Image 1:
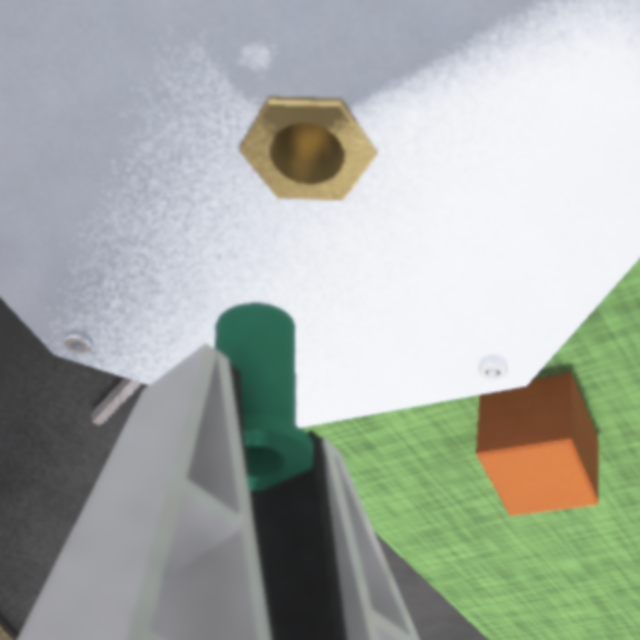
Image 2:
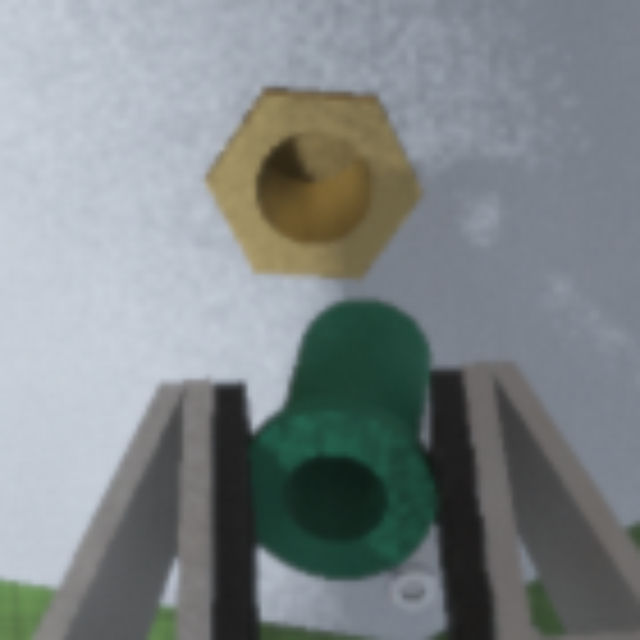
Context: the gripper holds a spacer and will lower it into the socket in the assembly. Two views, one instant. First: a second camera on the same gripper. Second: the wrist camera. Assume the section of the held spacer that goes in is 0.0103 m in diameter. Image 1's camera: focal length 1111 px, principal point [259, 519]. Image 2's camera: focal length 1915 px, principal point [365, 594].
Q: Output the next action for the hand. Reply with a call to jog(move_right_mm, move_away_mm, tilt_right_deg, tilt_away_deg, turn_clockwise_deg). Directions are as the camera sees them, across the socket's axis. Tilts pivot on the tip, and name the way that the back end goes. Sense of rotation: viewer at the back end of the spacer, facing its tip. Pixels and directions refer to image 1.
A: jog(2.2, 2.5, -9, -3, 0)
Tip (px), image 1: [255, 327]
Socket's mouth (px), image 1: [307, 154]
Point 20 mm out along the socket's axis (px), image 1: [287, 253]
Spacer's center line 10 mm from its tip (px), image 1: [254, 393]
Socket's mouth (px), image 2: [314, 189]
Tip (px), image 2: [365, 358]
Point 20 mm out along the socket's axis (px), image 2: [318, 273]
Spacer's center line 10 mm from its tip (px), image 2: [350, 426]
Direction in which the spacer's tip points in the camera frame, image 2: [0.10, -0.59, 0.80]
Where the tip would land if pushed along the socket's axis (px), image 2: [350, 192]
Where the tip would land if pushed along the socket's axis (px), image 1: [294, 137]

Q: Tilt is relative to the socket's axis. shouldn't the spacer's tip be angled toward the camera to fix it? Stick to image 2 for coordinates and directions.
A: no

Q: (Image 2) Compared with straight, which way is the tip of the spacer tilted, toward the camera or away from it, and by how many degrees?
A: Toward the camera, 4°
